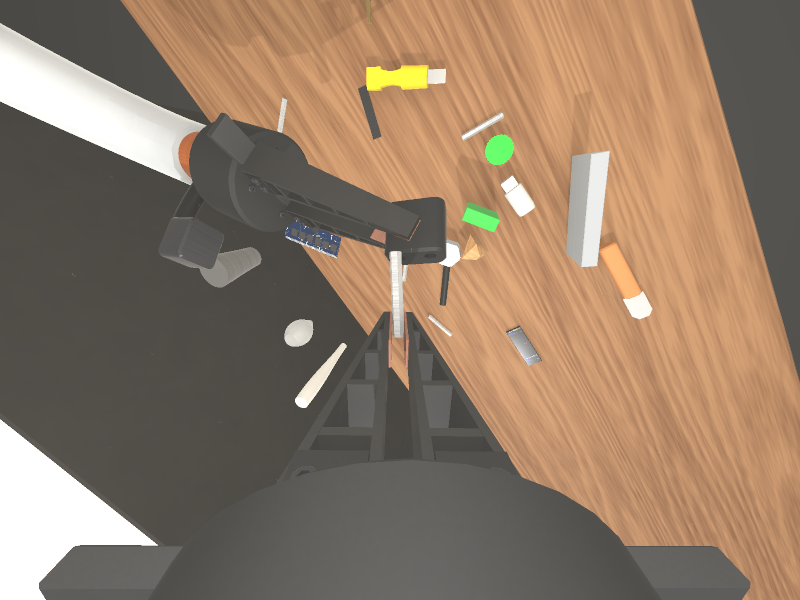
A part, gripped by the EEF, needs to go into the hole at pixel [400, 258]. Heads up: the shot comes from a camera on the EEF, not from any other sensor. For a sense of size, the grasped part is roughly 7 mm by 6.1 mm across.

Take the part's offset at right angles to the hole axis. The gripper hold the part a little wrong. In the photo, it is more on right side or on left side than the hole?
Left side
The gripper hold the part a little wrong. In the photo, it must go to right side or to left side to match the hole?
Right side
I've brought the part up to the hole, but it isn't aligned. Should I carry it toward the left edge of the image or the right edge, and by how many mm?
The right edge, 3 mm
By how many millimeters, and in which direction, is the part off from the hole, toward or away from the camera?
11 mm toward the camera
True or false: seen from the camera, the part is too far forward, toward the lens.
True
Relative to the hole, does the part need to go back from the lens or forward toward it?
Back from the lens, 11 mm.
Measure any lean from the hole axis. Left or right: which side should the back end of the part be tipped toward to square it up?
Left
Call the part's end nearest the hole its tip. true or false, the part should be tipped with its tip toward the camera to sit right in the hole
false
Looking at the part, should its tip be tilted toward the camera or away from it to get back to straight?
away
